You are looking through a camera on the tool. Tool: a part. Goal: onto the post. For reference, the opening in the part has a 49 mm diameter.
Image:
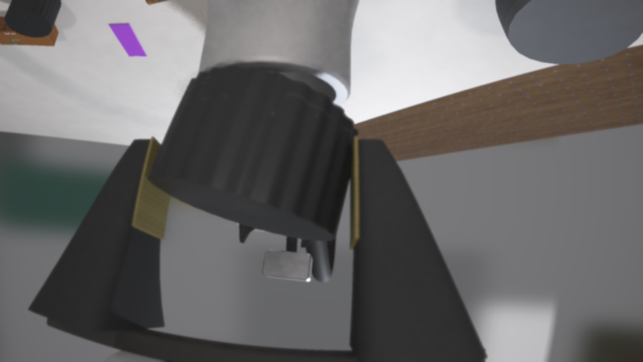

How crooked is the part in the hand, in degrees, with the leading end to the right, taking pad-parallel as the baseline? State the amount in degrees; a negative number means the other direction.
13
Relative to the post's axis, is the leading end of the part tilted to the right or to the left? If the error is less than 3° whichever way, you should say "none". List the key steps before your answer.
Leading end at (270, 121)
20 mm back along its center line: (249, 182)
If it were straight, that would be at (266, 187)
The difference has a component of 16.6 px to the left
At about 3.44 px/mm, that's 16.6 / 3.44 = 4.8 mm
Its back end leans asin(4.8 / 20) = 14° that way, so its leading end points to the right
Answer: Right
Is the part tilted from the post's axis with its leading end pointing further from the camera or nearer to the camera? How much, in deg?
9° further
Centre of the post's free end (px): (273, 94)
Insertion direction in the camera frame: [0.04, -0.99, 0.11]
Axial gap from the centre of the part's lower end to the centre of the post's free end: 9.4 mm
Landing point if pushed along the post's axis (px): (272, 92)
